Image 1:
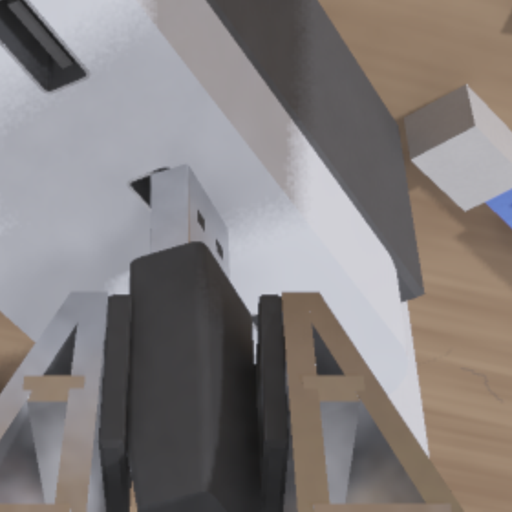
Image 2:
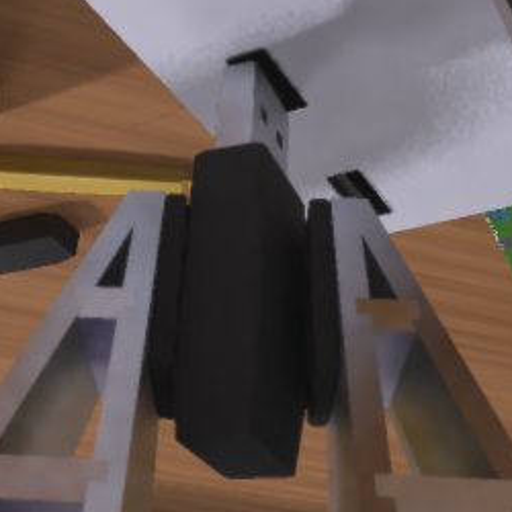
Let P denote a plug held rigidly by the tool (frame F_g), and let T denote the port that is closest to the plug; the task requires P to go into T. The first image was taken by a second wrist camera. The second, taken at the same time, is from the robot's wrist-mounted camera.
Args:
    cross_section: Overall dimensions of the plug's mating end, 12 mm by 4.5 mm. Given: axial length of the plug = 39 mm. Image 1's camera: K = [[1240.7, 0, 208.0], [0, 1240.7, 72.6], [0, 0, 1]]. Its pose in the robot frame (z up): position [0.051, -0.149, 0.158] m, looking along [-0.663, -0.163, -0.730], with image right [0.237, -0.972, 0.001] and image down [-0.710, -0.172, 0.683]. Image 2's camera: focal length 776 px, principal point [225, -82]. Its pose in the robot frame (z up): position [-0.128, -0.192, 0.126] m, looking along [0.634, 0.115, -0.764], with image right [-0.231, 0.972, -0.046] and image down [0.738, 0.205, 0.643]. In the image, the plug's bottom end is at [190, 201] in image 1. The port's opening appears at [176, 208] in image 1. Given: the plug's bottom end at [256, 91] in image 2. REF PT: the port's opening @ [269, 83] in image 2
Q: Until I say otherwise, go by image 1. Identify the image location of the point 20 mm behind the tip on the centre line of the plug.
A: [193, 351]
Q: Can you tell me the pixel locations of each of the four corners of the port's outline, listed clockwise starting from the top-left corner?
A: [128, 182], [167, 167], [222, 232], [184, 246]
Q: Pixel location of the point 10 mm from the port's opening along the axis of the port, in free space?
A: [174, 279]
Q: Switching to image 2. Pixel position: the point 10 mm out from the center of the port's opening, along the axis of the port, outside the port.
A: [269, 154]
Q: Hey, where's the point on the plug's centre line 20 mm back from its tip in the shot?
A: [248, 247]
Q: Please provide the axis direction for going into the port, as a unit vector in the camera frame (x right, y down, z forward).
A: [0.05, -0.64, 0.76]
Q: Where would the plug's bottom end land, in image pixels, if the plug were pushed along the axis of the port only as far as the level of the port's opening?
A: [256, 90]
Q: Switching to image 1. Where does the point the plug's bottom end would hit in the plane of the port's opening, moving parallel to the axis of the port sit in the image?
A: [190, 199]
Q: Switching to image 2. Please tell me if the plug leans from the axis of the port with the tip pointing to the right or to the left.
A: right
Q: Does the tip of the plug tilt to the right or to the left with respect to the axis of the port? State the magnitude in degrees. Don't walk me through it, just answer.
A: 2 deg right
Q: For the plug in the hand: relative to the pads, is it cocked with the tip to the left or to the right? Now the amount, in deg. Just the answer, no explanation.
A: 2 deg right
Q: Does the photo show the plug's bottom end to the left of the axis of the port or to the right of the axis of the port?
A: left
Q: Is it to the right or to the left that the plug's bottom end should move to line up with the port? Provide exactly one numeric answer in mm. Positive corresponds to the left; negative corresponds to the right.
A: -2
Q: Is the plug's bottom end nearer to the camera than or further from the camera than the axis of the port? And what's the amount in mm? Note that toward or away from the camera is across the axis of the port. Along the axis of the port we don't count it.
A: 1 mm further
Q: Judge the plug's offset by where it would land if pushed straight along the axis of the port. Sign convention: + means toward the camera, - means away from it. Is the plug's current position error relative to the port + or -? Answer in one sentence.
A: The error is -.
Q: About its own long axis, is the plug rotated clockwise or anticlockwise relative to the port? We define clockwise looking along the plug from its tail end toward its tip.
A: clockwise
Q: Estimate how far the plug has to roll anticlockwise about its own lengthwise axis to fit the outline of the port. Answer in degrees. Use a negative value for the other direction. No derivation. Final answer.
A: +7
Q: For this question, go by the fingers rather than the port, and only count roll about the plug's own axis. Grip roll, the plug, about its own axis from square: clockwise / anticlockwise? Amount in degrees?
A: 22 deg anticlockwise
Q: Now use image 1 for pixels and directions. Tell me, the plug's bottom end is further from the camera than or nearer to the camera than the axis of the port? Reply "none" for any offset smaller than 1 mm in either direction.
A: nearer
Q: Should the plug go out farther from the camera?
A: Yes
